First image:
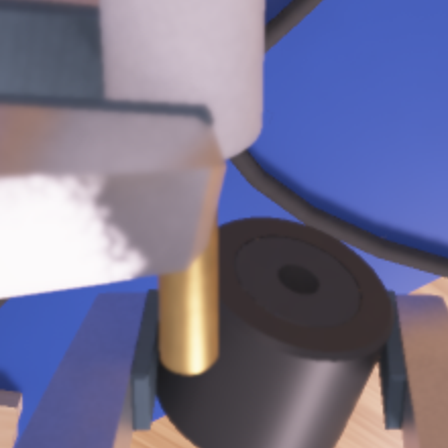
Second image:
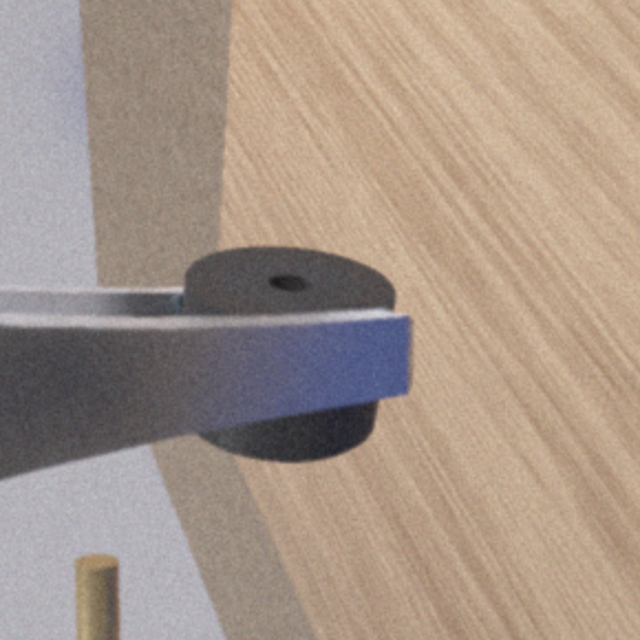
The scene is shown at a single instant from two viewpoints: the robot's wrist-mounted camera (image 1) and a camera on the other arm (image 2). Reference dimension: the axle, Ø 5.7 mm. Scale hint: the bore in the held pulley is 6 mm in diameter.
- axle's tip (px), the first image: (189, 352)
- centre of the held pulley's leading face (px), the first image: (298, 279)
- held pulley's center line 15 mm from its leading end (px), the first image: (262, 362)
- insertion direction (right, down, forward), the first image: [0.06, -0.90, -0.42]
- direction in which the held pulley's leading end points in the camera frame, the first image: [0.36, -0.87, -0.34]
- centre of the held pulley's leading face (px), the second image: (275, 414)
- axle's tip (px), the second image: (96, 561)
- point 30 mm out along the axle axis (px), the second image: (91, 328)
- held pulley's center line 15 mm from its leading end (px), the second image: (286, 318)
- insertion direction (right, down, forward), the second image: [0.00, 0.97, 0.24]
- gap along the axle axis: 15 mm
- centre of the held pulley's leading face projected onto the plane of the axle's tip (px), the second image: (273, 515)
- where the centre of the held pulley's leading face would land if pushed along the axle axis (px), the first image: (302, 185)
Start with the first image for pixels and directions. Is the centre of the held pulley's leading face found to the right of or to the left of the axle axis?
right
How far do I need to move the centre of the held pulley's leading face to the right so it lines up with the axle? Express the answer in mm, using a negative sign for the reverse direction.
-12
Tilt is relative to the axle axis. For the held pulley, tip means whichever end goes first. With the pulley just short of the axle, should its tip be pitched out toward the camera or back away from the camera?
Out toward the camera
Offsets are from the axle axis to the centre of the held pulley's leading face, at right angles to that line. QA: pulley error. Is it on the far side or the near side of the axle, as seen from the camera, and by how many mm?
Far side, 29 mm
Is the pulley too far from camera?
Yes
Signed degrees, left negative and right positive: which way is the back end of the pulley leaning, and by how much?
-18°
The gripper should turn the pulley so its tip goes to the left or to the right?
So the tip goes to the left.
